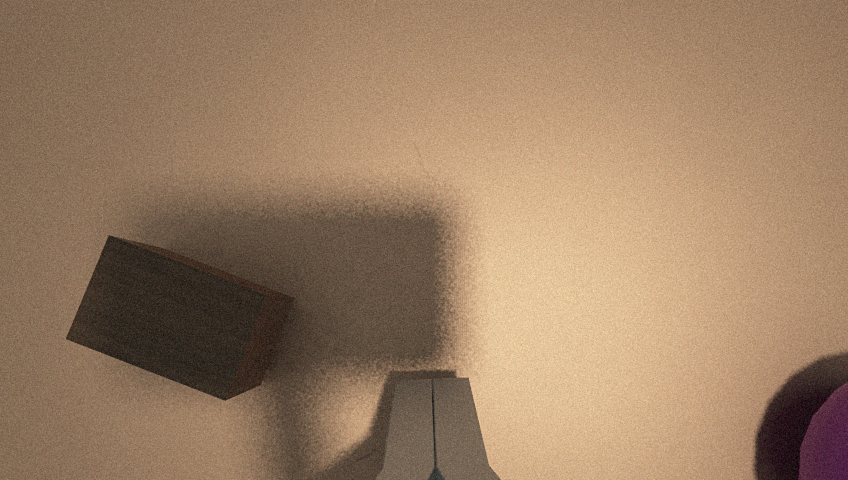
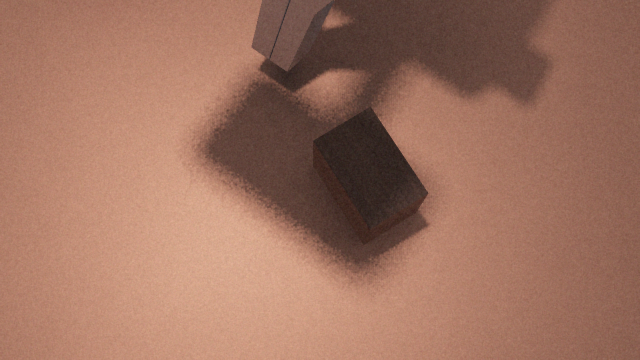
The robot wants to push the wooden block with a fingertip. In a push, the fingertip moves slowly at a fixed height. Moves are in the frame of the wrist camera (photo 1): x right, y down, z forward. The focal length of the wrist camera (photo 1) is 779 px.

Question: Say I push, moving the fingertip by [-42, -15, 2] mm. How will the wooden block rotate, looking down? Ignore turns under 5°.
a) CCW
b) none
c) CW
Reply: b
